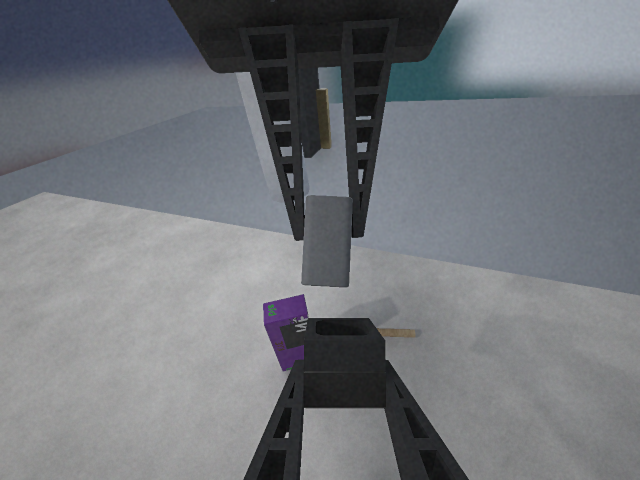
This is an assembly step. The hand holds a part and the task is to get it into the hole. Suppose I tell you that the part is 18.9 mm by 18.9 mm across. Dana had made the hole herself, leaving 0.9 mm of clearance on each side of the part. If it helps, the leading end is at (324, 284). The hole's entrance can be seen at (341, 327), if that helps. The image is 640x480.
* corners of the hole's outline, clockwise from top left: (316, 320), (362, 320), (371, 335), (315, 335)
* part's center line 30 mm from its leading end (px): (328, 212)
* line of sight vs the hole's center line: 73.5 degrees
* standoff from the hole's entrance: 17.2 mm
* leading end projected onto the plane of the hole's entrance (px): (325, 325)
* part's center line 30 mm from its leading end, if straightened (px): (324, 212)

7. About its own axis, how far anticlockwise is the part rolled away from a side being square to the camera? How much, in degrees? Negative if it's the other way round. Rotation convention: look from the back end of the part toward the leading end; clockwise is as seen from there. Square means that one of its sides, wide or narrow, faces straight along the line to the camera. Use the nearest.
0.6

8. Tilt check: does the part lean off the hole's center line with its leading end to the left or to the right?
left

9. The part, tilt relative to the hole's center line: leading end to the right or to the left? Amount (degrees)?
left, 2.8 degrees

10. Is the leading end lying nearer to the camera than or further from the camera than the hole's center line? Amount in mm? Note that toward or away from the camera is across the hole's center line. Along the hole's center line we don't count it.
further, 1.5 mm

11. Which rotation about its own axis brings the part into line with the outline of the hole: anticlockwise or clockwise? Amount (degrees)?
anticlockwise, 0.9 degrees
